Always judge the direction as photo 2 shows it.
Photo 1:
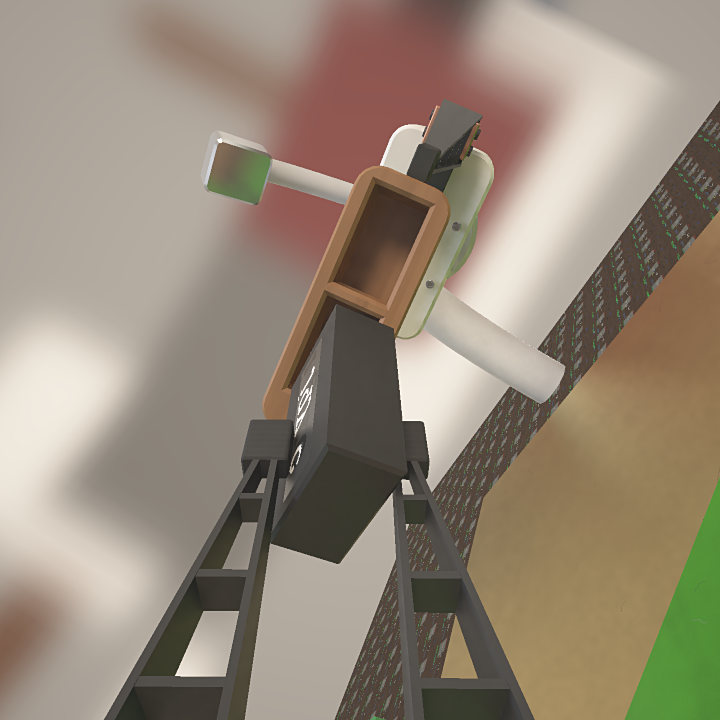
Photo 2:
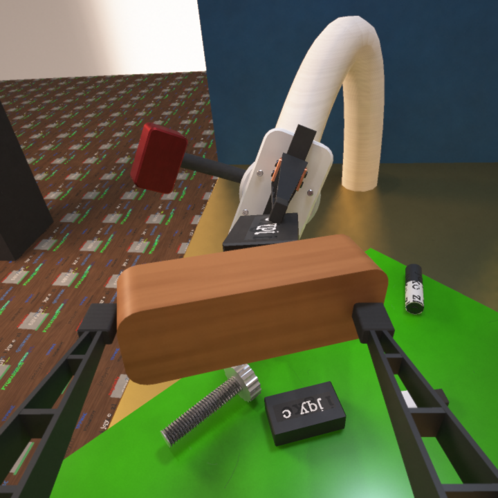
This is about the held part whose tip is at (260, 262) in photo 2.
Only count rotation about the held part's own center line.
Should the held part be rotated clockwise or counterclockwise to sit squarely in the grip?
clockwise
